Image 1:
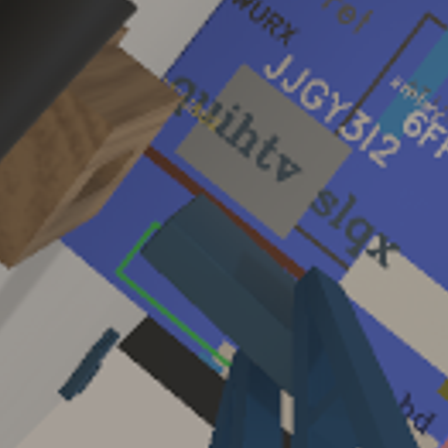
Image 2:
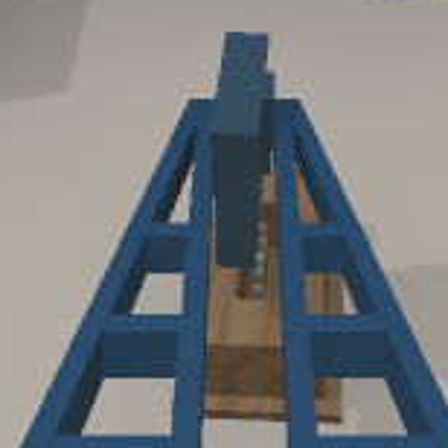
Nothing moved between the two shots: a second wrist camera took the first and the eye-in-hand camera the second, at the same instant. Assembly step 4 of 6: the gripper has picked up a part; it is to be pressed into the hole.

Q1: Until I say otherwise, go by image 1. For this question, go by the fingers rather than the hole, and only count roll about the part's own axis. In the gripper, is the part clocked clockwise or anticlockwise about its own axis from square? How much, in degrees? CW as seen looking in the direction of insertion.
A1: clockwise, 5.5°

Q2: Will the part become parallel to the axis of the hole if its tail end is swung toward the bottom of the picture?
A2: no

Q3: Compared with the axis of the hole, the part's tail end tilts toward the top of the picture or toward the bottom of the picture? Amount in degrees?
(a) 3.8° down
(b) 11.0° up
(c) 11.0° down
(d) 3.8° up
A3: a

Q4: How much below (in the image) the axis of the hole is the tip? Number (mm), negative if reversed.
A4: -1

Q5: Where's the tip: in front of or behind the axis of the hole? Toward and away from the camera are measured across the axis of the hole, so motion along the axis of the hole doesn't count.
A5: in front

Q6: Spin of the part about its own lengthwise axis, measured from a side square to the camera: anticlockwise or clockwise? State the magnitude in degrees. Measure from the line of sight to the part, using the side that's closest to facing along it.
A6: anticlockwise, 17.3°
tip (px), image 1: (171, 220)
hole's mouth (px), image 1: (104, 175)
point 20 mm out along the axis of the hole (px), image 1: (246, 291)
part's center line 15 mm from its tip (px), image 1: (274, 317)
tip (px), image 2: (241, 218)
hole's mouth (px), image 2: (259, 248)
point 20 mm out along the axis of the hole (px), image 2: (249, 144)
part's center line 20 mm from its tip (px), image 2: (240, 107)
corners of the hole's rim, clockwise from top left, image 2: (245, 201), (282, 202), (275, 300), (235, 299)
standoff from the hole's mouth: 9 mm
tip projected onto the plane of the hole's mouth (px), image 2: (245, 264)
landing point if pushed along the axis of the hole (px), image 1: (106, 167)
